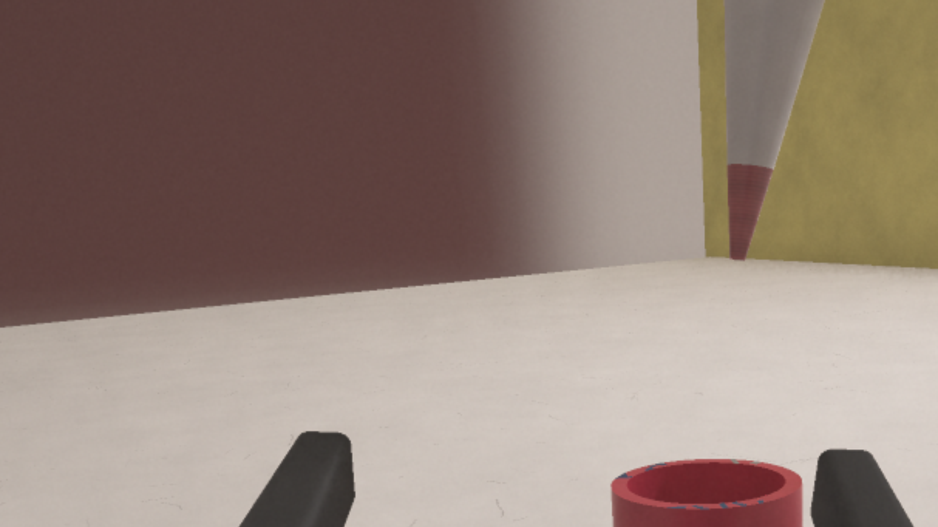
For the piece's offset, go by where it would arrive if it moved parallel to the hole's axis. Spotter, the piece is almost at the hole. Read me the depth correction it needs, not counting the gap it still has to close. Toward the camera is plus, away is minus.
+1.8 mm
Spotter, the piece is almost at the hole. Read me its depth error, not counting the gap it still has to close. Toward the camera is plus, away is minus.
-1.8 mm
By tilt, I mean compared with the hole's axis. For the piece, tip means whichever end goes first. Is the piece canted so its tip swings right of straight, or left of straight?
Left
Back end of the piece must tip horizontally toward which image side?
Left
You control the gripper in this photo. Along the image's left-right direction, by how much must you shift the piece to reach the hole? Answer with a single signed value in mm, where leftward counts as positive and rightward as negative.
+4.6 mm
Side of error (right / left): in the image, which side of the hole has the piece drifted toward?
Right
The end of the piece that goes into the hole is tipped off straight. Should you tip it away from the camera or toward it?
away
